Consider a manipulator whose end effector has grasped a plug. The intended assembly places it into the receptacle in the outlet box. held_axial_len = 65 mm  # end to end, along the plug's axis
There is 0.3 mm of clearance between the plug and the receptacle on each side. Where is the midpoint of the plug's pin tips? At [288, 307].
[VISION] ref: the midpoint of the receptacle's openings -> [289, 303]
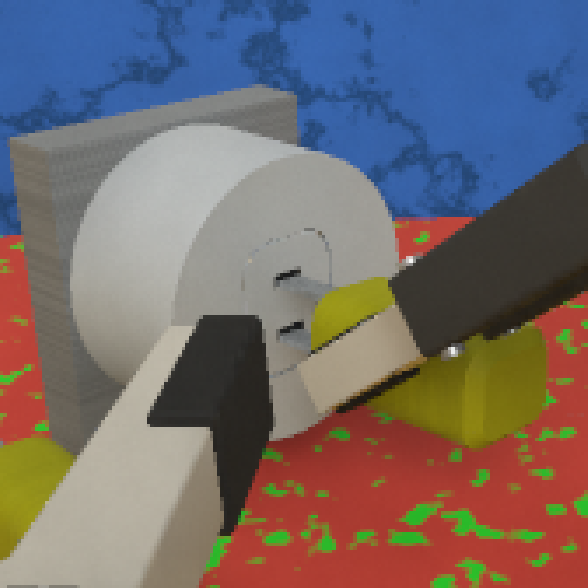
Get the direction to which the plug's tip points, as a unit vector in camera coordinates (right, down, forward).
[-0.80, -0.27, 0.53]
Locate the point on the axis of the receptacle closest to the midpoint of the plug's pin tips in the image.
[294, 305]
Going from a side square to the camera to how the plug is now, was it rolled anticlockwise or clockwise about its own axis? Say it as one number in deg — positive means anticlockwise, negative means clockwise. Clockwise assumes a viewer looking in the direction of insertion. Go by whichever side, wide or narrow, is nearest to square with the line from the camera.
+29
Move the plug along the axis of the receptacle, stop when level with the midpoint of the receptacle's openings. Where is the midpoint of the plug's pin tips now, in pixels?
[284, 306]
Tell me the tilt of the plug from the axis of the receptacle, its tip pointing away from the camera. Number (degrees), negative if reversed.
0
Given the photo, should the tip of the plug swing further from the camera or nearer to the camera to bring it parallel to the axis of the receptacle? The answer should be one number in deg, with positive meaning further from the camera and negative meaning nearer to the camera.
0
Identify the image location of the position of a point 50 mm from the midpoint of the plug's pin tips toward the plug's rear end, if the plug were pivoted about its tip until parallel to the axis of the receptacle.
[457, 371]
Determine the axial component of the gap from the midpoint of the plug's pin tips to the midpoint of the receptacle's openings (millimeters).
1.4 mm
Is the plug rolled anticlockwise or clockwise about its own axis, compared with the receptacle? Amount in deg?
clockwise, 3 degrees
